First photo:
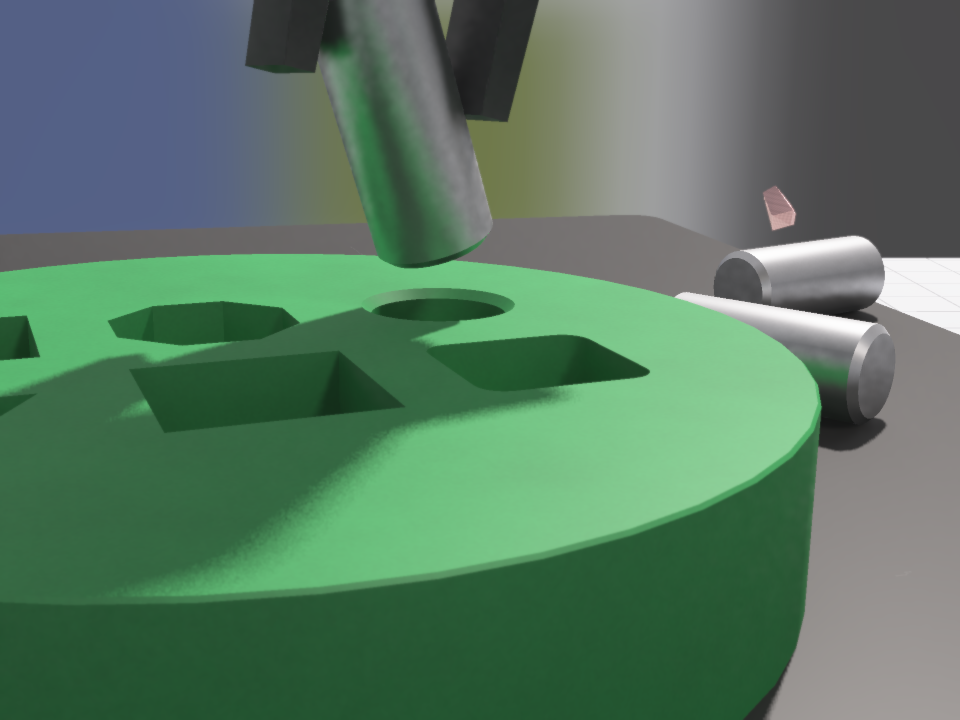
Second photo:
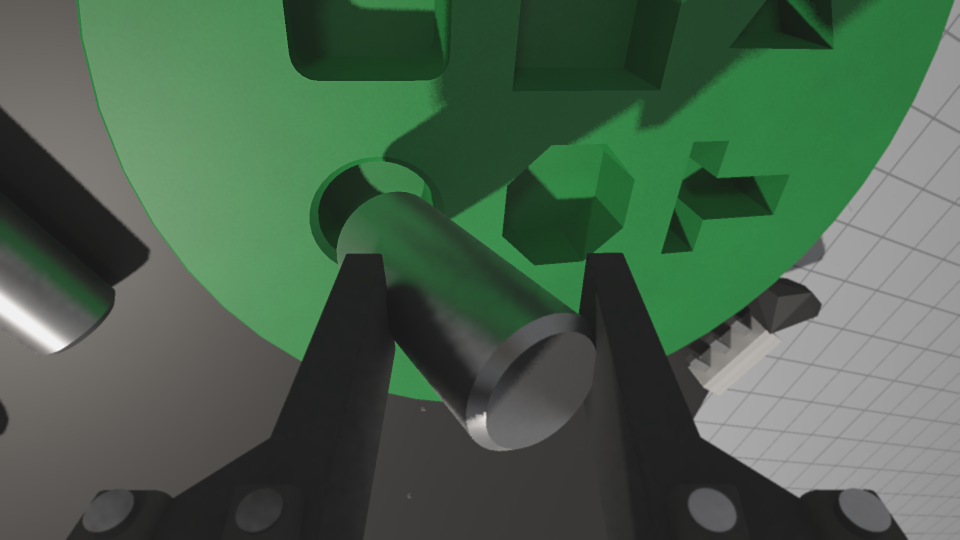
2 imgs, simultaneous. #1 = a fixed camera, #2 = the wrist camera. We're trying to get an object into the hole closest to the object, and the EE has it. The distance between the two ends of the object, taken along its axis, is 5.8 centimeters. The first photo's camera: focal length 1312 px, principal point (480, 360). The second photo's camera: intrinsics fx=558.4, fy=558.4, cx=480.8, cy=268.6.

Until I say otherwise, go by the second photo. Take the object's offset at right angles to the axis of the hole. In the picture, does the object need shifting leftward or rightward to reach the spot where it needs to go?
It needs shifting leftward.
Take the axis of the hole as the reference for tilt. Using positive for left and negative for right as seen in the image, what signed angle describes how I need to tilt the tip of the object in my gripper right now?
-19°
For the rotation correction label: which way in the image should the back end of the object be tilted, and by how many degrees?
Left, 19°
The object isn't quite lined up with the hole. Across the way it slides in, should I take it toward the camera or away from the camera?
away
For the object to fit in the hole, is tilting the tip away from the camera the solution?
No
